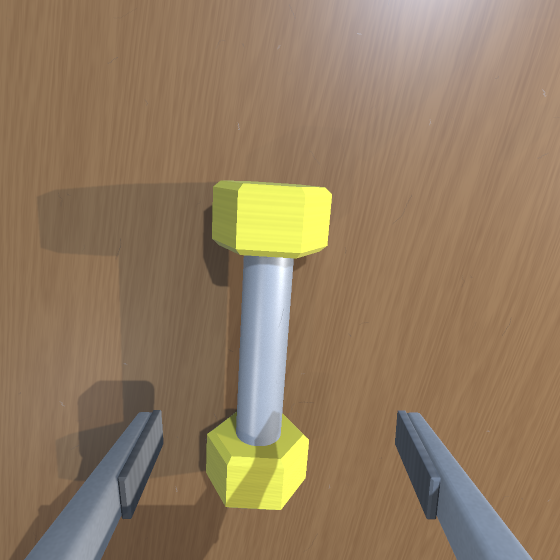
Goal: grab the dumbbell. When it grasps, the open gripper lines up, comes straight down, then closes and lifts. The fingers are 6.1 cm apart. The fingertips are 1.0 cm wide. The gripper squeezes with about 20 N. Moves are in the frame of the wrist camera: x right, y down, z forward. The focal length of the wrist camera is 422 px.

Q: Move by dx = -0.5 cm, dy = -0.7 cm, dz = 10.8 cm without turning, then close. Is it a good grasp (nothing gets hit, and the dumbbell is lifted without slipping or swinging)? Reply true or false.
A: true

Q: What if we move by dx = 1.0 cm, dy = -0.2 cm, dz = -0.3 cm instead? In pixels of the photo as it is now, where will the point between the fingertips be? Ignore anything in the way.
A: (318, 424)

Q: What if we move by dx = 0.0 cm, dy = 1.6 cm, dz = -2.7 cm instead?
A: (279, 555)

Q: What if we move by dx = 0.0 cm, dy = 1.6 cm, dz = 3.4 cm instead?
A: (279, 437)

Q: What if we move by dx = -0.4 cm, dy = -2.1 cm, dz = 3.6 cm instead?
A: (267, 329)

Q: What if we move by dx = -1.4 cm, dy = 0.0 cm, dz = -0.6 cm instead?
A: (222, 435)
